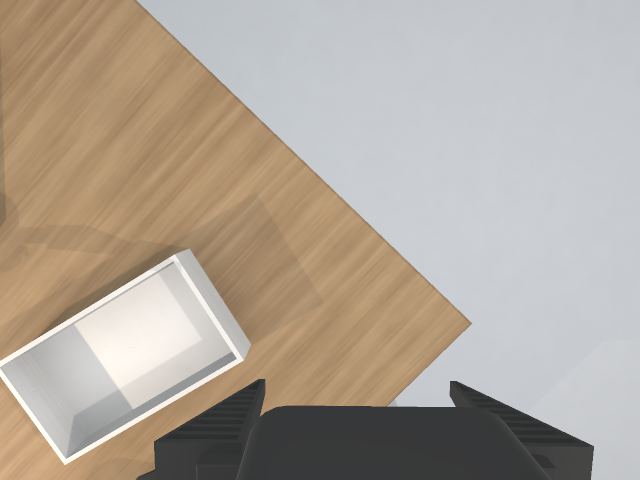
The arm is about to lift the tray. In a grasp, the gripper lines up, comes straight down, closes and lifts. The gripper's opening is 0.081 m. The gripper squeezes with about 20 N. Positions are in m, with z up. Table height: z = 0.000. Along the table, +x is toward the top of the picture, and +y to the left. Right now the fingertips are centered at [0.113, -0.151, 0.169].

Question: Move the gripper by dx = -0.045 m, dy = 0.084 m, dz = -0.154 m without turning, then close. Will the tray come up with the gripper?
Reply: Yes

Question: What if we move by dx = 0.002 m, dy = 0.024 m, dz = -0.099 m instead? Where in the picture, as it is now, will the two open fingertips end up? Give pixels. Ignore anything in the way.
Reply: [250, 313] and [367, 315]

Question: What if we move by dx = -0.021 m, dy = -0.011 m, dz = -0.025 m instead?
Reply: [294, 401] and [453, 403]
